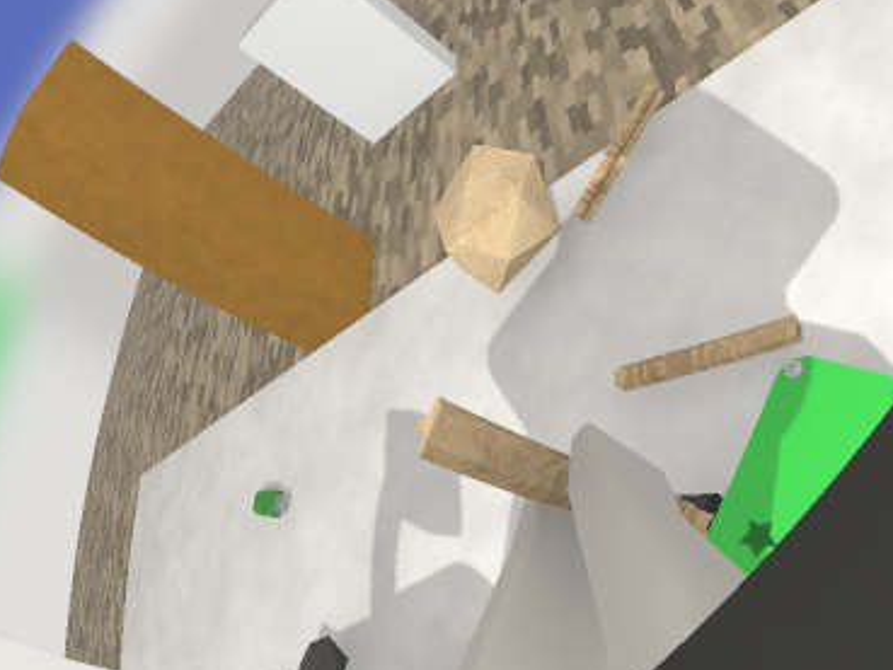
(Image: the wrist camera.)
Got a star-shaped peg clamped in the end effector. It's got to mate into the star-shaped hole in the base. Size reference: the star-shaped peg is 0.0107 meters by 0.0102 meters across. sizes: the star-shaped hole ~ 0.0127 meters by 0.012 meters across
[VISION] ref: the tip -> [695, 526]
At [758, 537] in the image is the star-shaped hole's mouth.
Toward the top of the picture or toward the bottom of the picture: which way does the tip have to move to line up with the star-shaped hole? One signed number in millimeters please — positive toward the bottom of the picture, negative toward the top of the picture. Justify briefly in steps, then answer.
Tip at [695, 526], star-shaped hole at [758, 537]
Gap along the axis ≈ 41.8 mm
Pushed straight in, it lands at [768, 539]
Its miss has a component of 0.9 px toward the bottom of the picture
Scale that way ≈ 3.35 px/mm
Offset = 0.9 / 3.35 = 0.3 mm
Answer: -0.3

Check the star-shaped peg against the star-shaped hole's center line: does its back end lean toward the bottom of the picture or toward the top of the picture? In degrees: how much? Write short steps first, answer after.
Tip at [695, 526]
50 mm back along its center line: [556, 478]
If it were straight, that would be at [558, 493]
The difference has a component of 14.2 px toward the top of the picture
At about 5.23 px/mm, that's 14.2 / 5.23 = 2.7 mm
Its back end leans asin(2.7 / 50) = 3° that way, so its tip points toward the bottom of the picture
Answer: 3 degrees up

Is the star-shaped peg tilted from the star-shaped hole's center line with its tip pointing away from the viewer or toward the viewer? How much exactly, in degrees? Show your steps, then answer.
Tip at [695, 526]
50 mm back along its center line: [556, 478]
If it were straight, that would be at [558, 493]
The difference has a component of 6.2 px away from the viewer
At about 4.0 px/mm, that's 6.2 / 4.0 = 1.6 mm
Its back end leans asin(1.6 / 50) = 2° that way, so its tip points toward the viewer
Answer: 2 degrees toward

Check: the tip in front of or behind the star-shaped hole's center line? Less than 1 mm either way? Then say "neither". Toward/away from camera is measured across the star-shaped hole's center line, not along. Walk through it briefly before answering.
Tip at [695, 526], star-shaped hole at [758, 537]
Gap along the axis ≈ 41.8 mm
Pushed straight in, it lands at [768, 539]
Its miss has a component of 10.0 px toward the viewer
Scale that way ≈ 3.09 px/mm
Offset = 10.0 / 3.09 = 3.2 mm
Answer: in front

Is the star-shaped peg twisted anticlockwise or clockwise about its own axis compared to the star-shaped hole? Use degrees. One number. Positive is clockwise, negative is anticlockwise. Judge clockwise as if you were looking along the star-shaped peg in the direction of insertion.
+20

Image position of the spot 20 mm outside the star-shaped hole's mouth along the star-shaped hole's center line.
[726, 531]
